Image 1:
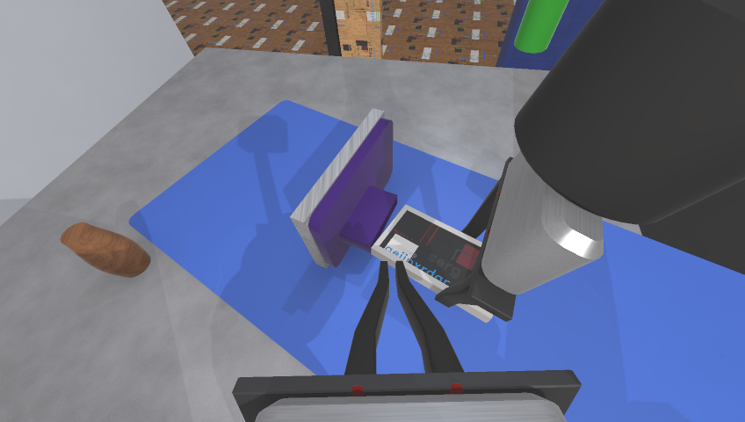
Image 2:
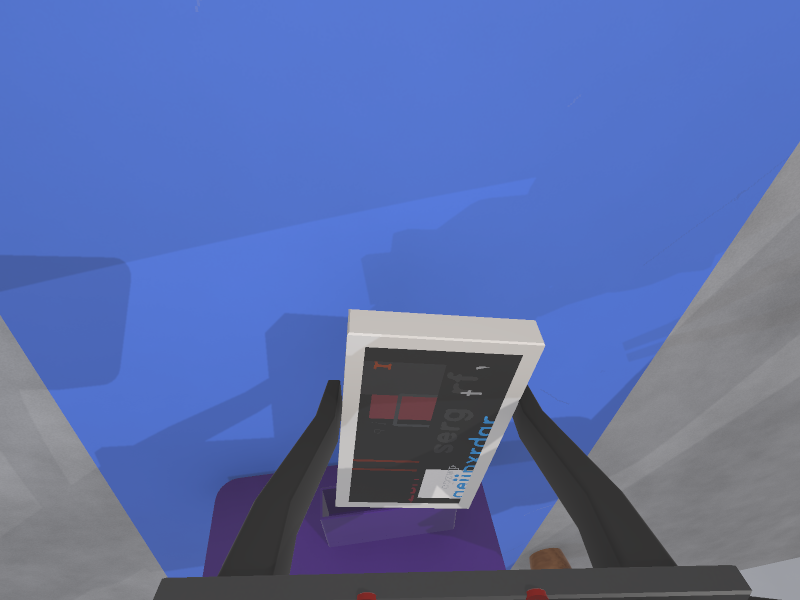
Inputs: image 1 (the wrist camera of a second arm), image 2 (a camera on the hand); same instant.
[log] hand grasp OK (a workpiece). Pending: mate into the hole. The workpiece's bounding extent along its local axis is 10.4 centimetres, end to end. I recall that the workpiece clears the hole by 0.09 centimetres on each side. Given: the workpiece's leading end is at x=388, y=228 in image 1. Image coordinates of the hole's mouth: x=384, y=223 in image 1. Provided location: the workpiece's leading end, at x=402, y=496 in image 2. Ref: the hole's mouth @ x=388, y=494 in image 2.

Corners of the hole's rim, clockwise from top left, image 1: x=397, y=196, x=397, y=203, x=371, y=252, x=370, y=246
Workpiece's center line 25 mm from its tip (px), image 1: x=412, y=241
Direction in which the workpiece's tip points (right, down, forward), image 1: [-0.83, -0.44, 0.34]
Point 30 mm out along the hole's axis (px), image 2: x=385, y=460
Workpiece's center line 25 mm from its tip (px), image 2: x=410, y=466
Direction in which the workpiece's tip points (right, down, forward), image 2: [-0.12, 0.75, 0.65]
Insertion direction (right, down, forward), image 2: [0.03, 0.75, 0.67]
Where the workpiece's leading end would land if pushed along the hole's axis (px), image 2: x=402, y=503
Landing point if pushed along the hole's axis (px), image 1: x=382, y=225

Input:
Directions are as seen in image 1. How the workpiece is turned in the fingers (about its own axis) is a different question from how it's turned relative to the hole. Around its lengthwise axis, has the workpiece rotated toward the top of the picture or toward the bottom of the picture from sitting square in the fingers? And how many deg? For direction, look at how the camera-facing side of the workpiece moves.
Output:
1 deg down

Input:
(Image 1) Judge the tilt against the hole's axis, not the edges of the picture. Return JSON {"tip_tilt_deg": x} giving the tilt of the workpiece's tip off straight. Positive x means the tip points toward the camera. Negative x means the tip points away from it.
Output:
{"tip_tilt_deg": -4}

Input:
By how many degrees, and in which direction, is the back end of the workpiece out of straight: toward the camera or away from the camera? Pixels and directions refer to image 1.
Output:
4°, toward the camera

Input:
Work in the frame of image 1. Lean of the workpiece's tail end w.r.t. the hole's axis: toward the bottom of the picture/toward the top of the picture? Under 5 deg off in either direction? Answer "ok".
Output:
Down

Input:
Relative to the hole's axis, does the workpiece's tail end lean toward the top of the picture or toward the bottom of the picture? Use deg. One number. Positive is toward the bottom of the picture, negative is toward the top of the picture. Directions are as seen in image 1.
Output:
7

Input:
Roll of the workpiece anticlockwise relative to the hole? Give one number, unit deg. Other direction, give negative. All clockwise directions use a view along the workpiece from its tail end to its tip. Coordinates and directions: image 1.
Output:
-5

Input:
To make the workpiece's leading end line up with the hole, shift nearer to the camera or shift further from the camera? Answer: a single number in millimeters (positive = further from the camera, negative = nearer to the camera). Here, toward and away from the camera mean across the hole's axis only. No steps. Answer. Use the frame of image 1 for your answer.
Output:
7.2

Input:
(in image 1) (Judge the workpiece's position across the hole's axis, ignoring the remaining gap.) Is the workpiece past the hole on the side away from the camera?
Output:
No
